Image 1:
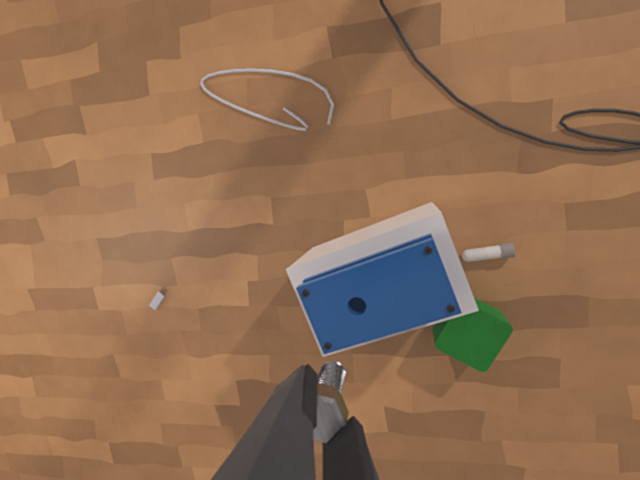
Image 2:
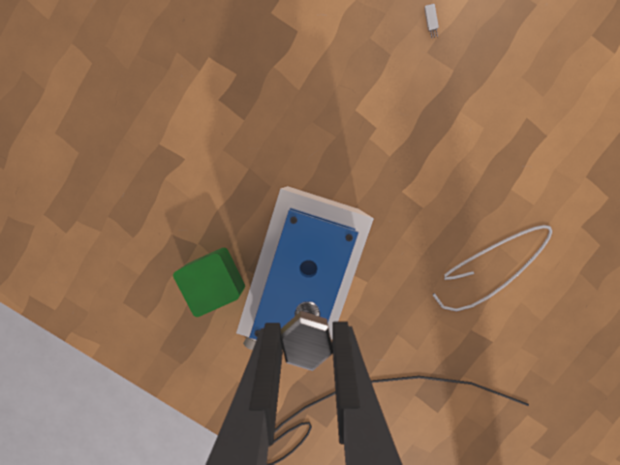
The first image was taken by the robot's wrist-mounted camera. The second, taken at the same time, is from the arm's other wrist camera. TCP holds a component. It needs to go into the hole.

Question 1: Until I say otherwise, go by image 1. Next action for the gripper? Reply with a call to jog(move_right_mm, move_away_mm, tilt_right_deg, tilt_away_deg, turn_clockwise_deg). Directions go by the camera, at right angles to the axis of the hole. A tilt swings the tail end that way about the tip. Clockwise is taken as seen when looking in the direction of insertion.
jog(0.1, -0.2, 0, 0, 0)
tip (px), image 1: (333, 372)
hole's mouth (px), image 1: (356, 306)
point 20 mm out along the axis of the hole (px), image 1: (353, 317)
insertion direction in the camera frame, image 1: [0.21, -0.17, 0.96]
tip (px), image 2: (307, 313)
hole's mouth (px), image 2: (308, 268)
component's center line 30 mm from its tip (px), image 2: (306, 341)
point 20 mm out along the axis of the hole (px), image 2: (308, 276)
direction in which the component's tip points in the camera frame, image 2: [0.00, -0.14, 0.99]
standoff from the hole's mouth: 87.8 mm
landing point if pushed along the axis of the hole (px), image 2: (308, 268)
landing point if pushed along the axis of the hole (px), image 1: (356, 306)
